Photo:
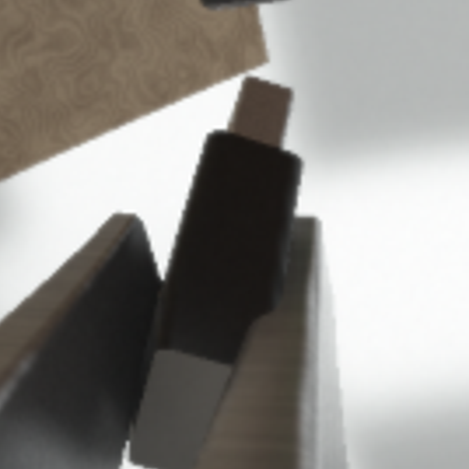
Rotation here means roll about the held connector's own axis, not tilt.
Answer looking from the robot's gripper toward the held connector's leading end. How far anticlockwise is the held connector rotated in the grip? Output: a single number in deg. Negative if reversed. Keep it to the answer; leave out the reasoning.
-26

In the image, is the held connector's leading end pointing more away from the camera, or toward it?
away

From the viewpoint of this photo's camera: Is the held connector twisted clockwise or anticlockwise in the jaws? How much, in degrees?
clockwise, 26°
